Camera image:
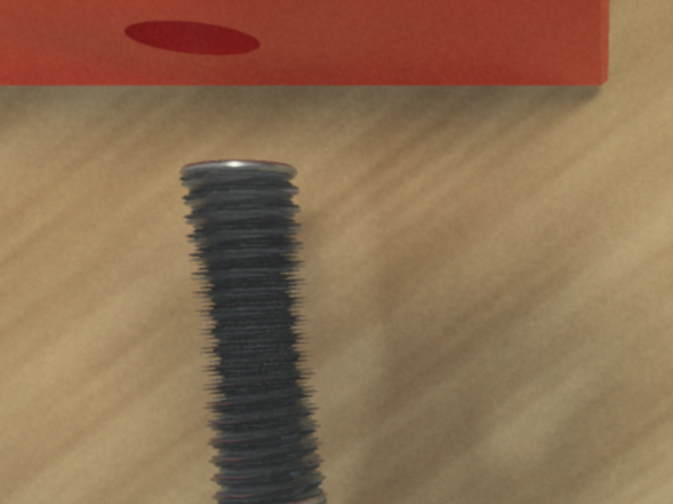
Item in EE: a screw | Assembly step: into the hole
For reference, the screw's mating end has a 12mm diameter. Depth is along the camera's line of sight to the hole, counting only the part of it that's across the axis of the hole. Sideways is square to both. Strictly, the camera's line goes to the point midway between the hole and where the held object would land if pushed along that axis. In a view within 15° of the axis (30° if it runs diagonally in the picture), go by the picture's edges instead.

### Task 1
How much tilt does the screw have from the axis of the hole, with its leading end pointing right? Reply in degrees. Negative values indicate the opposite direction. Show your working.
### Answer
Leading end at (239, 168)
30 mm back along its center line: (266, 454)
If it were straight, that would be at (253, 454)
The difference has a component of 13.7 px right
At about 9.84 px/mm, that's 13.7 / 9.84 = 1.4 mm
Its rear end leans asin(1.4 / 30) = 3° that way, so its leading end points left
Answer: -3
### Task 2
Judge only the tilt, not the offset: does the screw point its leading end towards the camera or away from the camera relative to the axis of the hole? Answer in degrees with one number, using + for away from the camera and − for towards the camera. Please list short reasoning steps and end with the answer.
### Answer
Leading end at (239, 168)
30 mm back along its center line: (266, 454)
If it were straight, that would be at (253, 454)
The difference has a component of 0.7 px towards the camera
At about 1.26 px/mm, that's 0.7 / 1.26 = 0.6 mm
Its rear end leans asin(0.6 / 30) = 1° that way, so its leading end points away from the camera
Answer: 1
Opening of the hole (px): (193, 38)
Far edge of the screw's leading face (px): (238, 176)
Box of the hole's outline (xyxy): [124, 20, 260, 55]
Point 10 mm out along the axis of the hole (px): (199, 140)
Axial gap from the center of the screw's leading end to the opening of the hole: 12.8 mm
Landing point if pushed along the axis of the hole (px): (233, 39)
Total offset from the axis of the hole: 3.9 mm
